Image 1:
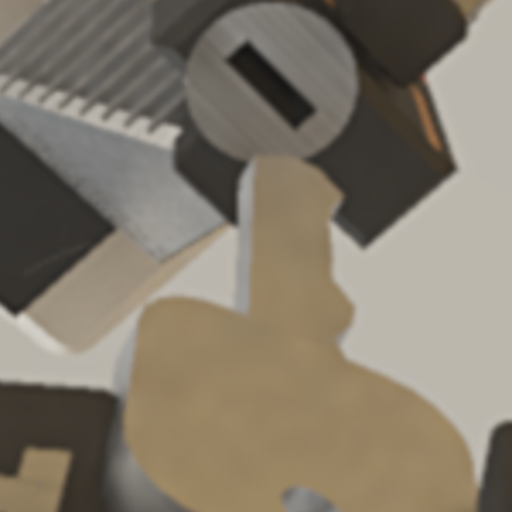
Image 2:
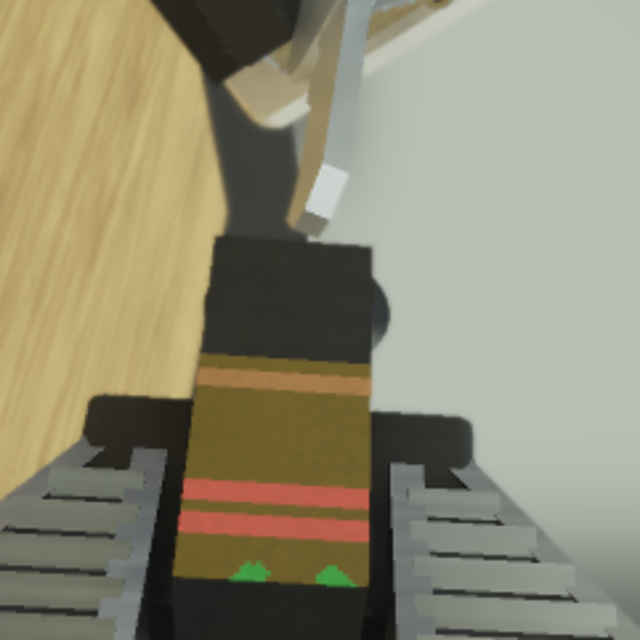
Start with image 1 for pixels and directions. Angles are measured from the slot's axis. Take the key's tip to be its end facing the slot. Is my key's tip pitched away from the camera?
No.
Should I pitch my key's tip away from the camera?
Yes.
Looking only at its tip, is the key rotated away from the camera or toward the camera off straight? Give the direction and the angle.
Toward the camera, 2°
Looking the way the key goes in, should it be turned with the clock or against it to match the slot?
With it
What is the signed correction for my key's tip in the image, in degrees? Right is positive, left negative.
-3°
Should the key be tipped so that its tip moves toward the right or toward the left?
Its tip should move toward the left.
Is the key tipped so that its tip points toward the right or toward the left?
Its tip points toward the right.
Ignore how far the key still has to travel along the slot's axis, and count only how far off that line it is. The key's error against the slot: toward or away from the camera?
Away
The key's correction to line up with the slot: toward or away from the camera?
Toward
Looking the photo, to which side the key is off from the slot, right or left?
Right
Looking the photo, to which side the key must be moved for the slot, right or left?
Left
